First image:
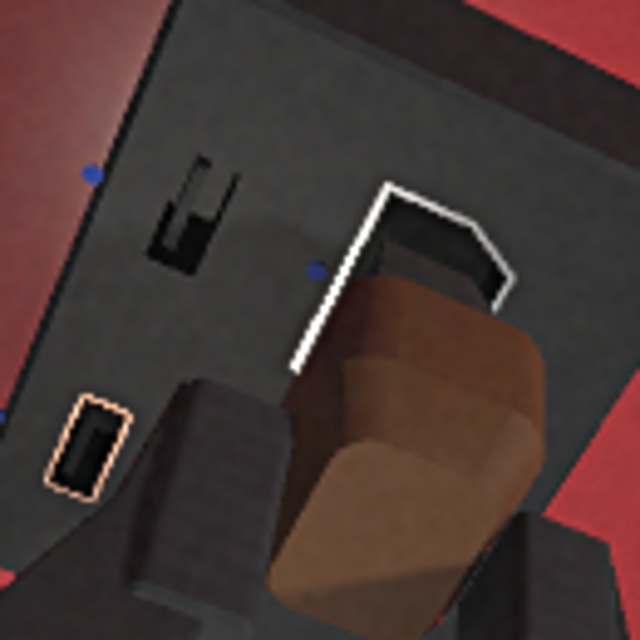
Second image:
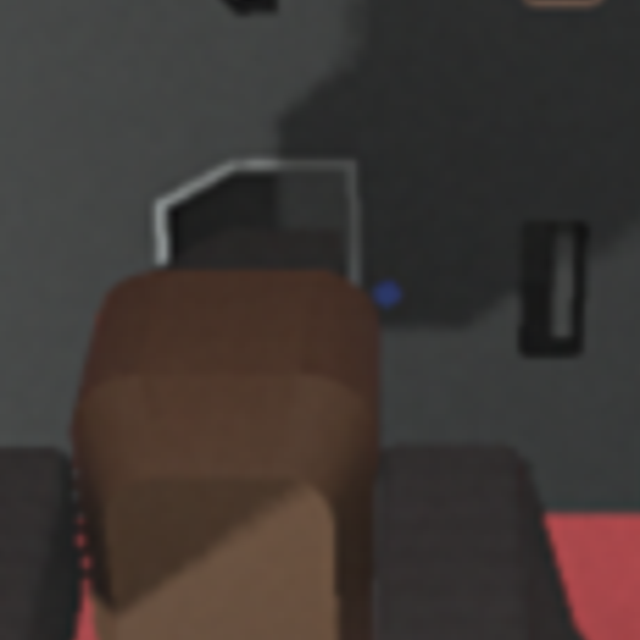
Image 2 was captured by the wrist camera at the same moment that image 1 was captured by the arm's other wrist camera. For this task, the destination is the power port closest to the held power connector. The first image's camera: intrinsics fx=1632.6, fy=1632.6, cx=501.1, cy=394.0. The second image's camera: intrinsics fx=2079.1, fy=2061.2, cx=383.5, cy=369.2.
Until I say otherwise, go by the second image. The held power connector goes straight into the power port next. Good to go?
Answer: Yes. It's lined up and straight, so push it straight in.
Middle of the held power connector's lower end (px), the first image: (403, 359)
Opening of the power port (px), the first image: (408, 309)
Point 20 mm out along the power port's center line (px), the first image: (395, 424)
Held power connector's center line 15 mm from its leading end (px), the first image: (393, 451)
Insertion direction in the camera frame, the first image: [0.01, -0.56, 0.83]
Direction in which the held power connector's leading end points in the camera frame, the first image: [0.01, -0.56, 0.83]
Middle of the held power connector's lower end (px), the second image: (252, 355)
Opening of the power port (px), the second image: (261, 292)
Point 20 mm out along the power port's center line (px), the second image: (243, 438)
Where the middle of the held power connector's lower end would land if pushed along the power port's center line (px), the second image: (260, 292)
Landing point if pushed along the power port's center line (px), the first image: (409, 310)
